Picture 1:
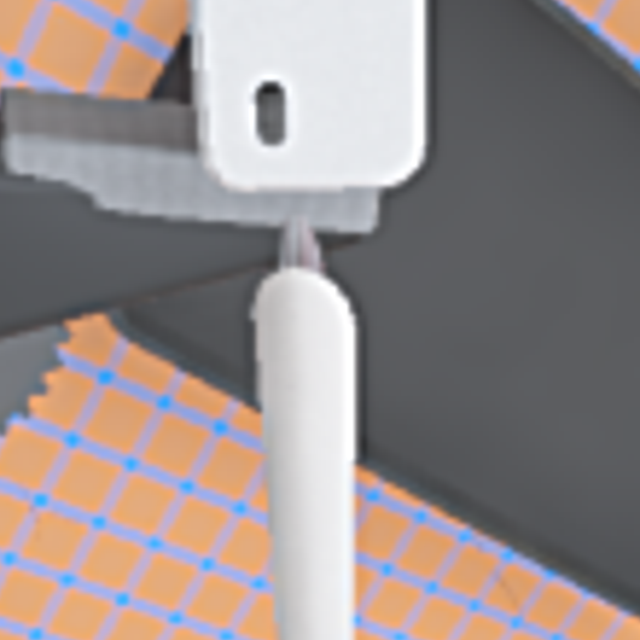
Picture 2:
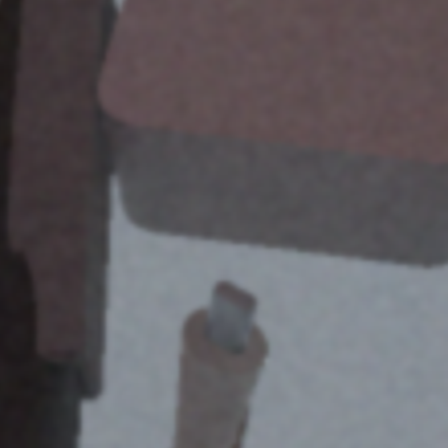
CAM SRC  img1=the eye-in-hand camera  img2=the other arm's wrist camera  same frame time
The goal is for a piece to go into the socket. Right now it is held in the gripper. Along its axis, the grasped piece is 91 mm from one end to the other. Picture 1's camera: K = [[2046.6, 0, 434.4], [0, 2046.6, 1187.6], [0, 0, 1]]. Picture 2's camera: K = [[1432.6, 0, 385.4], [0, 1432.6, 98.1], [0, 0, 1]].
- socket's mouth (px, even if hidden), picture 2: (208, 181)
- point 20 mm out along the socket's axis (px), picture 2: (221, 296)
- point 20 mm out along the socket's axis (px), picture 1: (280, 238)
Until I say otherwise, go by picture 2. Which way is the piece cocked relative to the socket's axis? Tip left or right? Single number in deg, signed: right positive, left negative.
9
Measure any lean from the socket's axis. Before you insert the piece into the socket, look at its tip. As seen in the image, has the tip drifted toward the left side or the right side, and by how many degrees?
The right side, 9 degrees
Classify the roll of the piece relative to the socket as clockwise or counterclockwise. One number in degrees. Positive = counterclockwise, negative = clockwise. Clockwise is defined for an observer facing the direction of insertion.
18
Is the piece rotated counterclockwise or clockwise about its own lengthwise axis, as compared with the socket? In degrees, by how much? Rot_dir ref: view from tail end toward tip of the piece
18 degrees counterclockwise
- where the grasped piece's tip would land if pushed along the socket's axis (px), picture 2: (223, 168)
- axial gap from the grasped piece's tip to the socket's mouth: 22.2 mm
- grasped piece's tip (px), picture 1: (301, 239)
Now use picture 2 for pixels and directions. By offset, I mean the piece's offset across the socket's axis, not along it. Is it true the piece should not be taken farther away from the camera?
Yes
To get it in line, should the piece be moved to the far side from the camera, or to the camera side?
To the camera side, 1.2 mm.
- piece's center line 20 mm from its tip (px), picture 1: (307, 426)
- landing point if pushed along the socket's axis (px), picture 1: (289, 100)
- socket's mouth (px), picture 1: (271, 114)
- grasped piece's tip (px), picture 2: (235, 295)
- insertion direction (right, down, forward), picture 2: [0.04, -0.59, -0.81]
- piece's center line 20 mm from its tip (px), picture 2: (215, 384)
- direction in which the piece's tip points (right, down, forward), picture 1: [-0.05, -0.87, 0.49]
